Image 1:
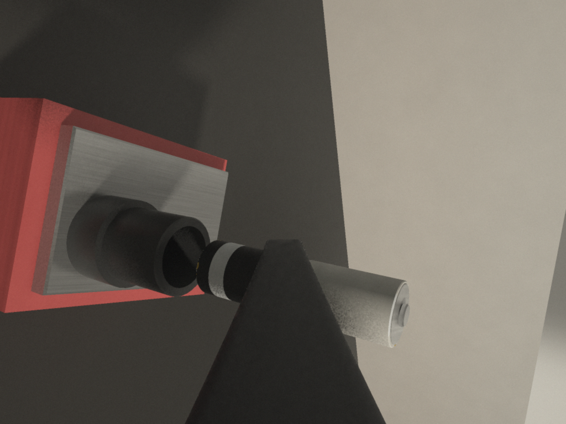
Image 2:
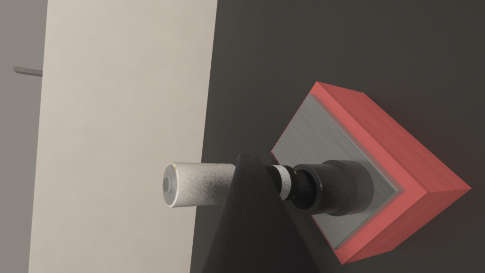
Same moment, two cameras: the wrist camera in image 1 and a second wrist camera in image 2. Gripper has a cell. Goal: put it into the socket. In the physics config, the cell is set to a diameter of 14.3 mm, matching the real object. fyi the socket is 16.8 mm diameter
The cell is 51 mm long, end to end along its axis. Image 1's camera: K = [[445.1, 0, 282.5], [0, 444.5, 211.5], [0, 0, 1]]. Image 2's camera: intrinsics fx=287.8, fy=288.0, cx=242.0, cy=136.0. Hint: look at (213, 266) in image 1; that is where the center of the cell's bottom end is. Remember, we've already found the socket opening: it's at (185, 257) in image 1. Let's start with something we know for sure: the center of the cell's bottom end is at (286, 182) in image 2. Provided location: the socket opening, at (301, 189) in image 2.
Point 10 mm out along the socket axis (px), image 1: (214, 264)
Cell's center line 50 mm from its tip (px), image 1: (400, 314)
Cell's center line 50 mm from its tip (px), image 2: (169, 184)
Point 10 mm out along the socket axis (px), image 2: (284, 190)
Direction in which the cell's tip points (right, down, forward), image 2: [0.83, 0.08, 0.55]
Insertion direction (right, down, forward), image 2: [0.83, 0.06, 0.55]
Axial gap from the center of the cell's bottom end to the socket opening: 7.3 mm
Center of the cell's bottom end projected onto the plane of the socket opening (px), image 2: (299, 182)
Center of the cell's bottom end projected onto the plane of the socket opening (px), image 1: (192, 261)
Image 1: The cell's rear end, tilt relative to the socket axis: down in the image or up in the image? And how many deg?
0°
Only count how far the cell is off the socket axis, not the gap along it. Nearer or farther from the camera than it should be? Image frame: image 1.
farther
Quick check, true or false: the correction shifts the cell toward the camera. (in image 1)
True
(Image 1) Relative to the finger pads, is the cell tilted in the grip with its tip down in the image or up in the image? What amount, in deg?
0°
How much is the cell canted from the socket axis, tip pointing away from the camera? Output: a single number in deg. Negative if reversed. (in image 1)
-1
